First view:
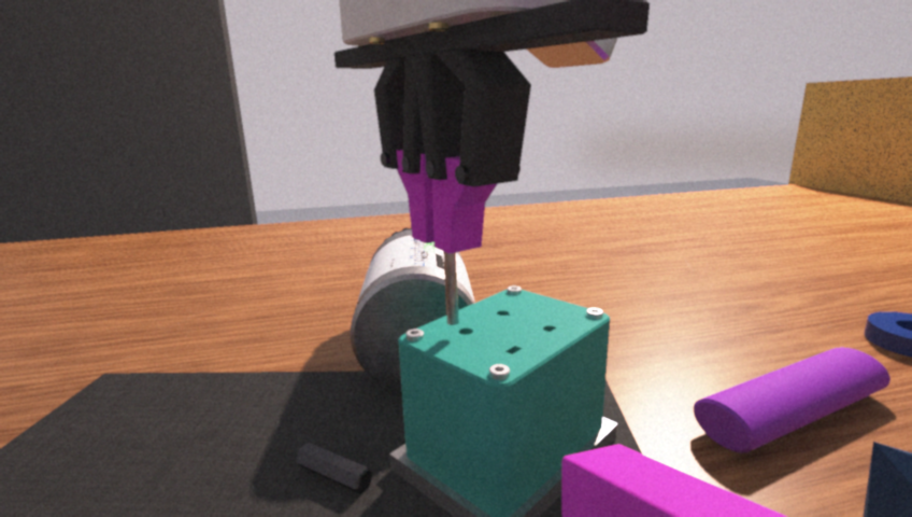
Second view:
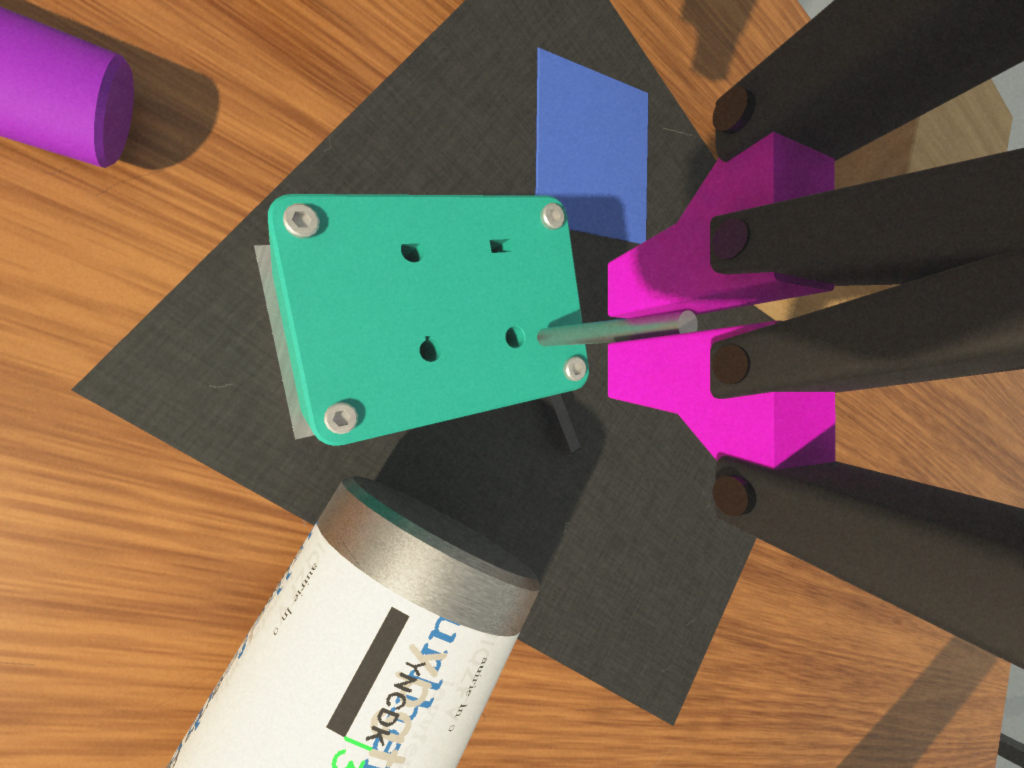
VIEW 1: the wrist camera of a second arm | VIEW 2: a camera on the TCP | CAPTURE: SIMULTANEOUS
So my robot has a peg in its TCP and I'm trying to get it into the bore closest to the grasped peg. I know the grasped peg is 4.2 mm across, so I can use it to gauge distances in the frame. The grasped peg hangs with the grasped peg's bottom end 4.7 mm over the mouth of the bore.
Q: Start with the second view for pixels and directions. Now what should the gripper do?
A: Move the peg 1.1 mm toward the top of the picture and 5.1 mm nearer to the camera. Then push it straight in.
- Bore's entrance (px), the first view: (465, 331)
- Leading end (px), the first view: (453, 322)
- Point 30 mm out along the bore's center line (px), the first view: (463, 249)
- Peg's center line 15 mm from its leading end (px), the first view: (451, 281)
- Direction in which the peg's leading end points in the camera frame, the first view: [0.04, 0.96, 0.28]
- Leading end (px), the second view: (544, 337)
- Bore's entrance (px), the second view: (515, 337)
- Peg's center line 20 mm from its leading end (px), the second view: (599, 332)
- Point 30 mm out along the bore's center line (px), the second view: (595, 323)
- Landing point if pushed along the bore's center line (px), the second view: (534, 338)
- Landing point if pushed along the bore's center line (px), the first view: (453, 335)
